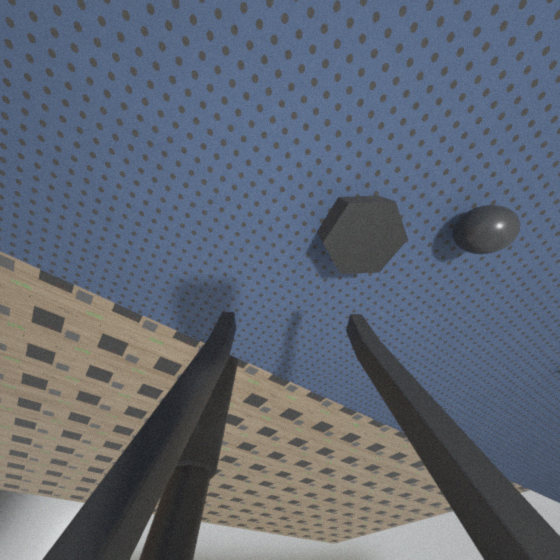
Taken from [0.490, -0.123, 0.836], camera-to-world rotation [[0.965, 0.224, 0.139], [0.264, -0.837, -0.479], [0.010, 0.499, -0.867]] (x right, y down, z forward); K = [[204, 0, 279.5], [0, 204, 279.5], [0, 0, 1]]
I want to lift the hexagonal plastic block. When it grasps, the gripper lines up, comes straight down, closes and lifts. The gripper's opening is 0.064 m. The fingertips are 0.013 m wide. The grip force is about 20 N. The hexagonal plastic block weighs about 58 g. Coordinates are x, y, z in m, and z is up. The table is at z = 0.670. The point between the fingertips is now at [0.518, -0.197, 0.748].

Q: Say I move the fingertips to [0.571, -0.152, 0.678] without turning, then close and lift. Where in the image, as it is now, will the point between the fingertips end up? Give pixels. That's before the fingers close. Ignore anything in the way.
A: [367, 234]

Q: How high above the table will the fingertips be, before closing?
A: 0.008 m

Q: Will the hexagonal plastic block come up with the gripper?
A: No.

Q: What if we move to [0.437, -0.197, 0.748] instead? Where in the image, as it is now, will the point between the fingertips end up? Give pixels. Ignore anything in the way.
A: [142, 291]

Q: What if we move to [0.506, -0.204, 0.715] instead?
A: [270, 295]
